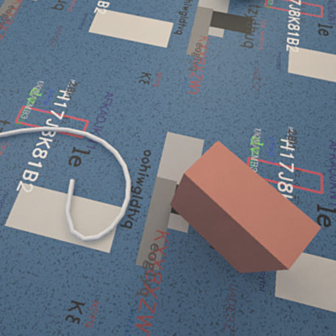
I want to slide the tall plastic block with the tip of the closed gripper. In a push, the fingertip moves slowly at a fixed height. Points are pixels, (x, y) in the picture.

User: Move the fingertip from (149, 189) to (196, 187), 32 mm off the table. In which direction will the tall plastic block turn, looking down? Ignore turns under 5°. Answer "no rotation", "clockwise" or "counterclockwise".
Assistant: clockwise
